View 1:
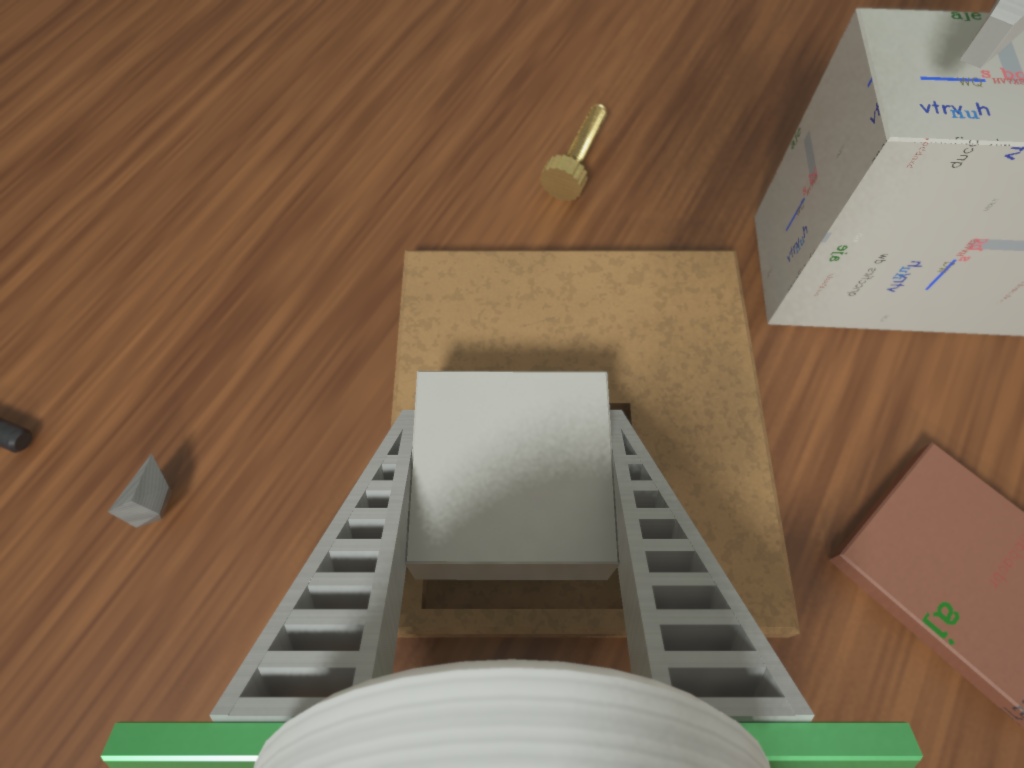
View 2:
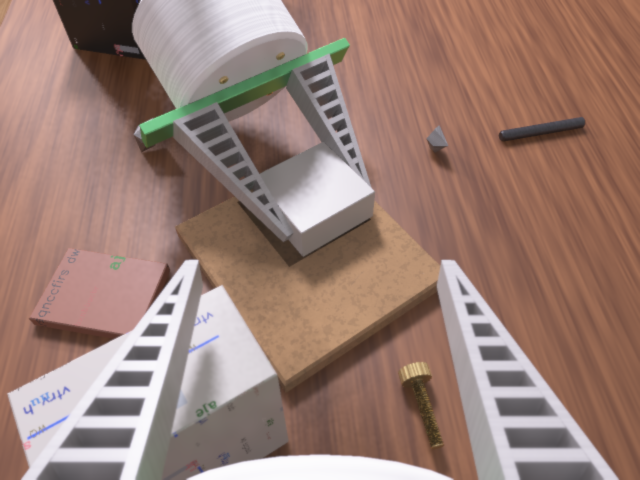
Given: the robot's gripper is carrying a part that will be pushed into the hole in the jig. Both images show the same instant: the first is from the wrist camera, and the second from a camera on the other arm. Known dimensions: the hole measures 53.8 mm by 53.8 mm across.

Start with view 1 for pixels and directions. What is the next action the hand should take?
Move the part 6 mm right and 3 mm towards the camera. Then push it straight in.
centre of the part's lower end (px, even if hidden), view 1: (511, 487)
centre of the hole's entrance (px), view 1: (532, 499)
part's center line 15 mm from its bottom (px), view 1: (512, 469)
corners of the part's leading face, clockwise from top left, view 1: (427, 405), (595, 406), (604, 578), (417, 577)
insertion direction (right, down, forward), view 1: [0.00, 0.43, 0.90]
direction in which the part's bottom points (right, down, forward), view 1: [-0.01, 0.43, 0.91]
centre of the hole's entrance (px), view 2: (303, 210)
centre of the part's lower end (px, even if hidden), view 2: (314, 209)
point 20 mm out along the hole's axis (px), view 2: (302, 186)
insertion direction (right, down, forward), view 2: [0.00, 0.59, 0.81]
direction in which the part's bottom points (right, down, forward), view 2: [0.01, 0.59, 0.81]
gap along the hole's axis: 0 mm
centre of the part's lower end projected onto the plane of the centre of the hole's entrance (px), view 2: (314, 209)
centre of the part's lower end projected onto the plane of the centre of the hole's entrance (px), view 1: (511, 488)
